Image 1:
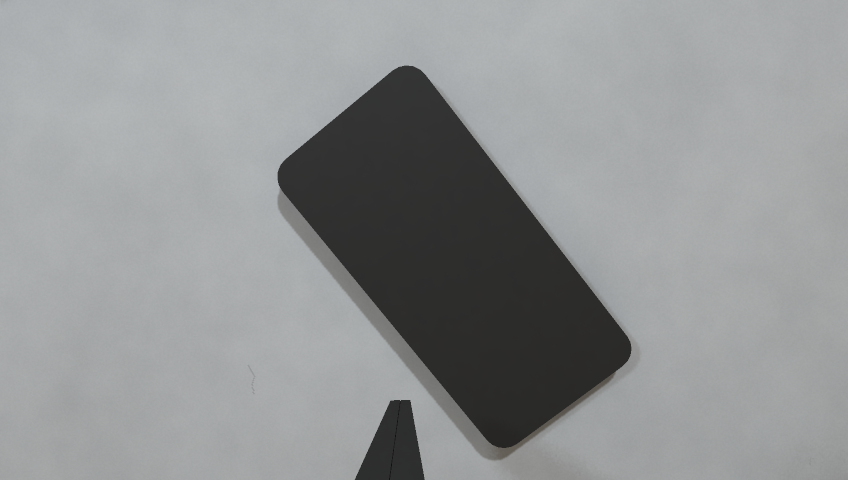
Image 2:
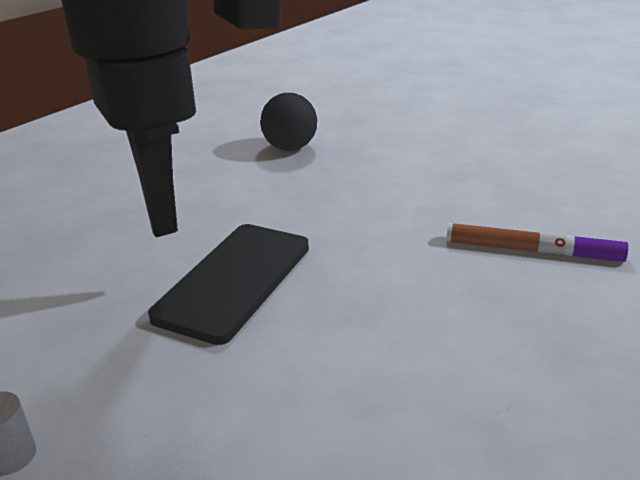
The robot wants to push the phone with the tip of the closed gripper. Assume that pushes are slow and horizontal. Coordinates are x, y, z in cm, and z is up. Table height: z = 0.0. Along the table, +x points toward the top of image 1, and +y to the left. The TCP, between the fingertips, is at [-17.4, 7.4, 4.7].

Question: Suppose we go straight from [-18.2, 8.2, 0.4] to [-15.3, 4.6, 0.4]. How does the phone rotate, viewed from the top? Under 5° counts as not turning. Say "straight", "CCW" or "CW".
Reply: CCW
